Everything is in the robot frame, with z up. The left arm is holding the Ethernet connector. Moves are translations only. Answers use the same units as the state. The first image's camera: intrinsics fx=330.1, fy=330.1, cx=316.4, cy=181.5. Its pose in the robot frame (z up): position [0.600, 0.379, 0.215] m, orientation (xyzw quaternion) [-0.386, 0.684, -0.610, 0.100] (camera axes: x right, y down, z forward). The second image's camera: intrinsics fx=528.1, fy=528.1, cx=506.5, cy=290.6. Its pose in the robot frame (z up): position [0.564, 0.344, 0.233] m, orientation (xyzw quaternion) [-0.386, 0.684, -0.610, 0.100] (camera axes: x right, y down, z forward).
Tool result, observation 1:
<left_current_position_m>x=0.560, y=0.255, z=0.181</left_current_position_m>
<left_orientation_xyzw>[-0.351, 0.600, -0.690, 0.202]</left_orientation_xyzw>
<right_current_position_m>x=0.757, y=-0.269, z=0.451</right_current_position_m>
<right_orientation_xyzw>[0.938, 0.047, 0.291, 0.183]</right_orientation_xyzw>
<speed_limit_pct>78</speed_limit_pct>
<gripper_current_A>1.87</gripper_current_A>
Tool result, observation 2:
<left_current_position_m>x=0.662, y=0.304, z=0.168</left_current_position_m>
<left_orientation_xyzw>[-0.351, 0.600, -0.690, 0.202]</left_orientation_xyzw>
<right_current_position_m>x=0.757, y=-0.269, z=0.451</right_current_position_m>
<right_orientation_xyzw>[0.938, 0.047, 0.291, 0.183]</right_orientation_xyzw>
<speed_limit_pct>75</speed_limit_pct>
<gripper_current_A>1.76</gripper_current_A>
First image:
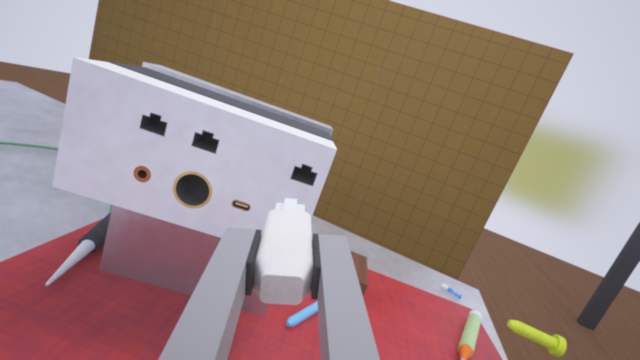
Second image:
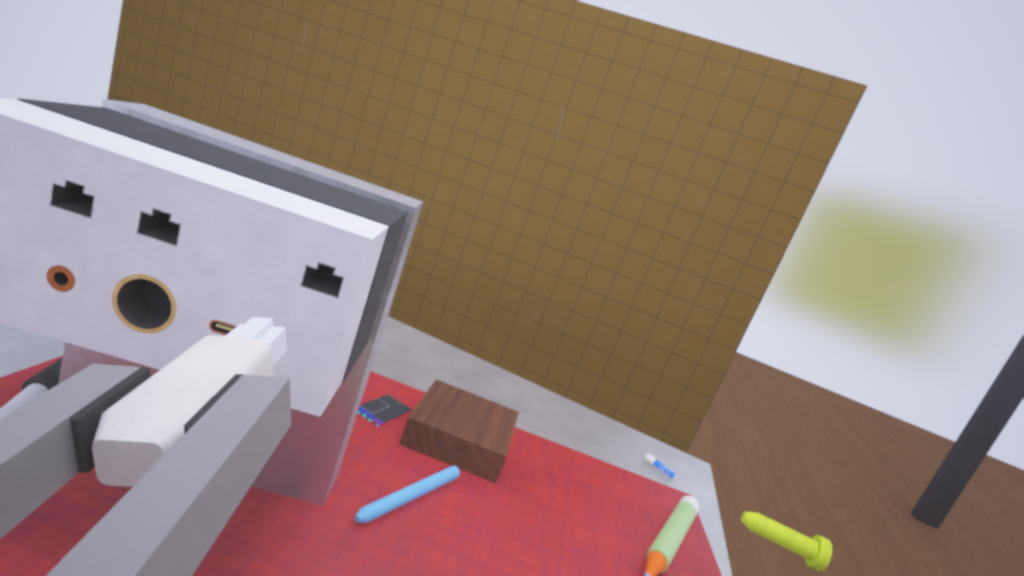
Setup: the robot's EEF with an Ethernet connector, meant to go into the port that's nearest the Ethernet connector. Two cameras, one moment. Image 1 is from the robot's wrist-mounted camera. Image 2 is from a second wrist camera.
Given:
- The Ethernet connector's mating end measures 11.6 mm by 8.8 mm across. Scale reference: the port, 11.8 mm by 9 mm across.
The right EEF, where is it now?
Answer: x=0.757, y=-0.269, z=0.451
